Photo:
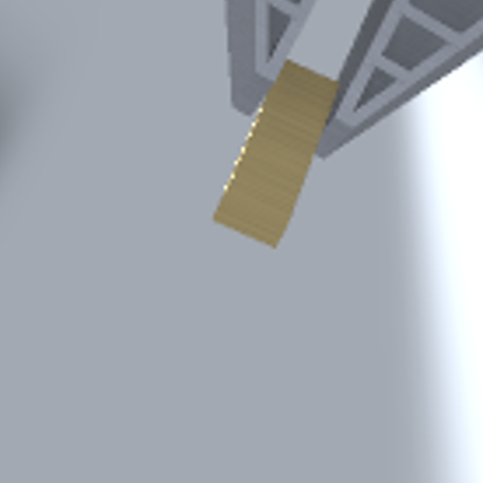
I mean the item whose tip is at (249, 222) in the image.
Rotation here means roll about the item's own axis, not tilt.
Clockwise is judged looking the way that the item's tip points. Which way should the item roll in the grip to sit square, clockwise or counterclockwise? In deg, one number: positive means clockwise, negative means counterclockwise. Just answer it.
-6.4

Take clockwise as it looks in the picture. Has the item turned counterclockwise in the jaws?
Yes
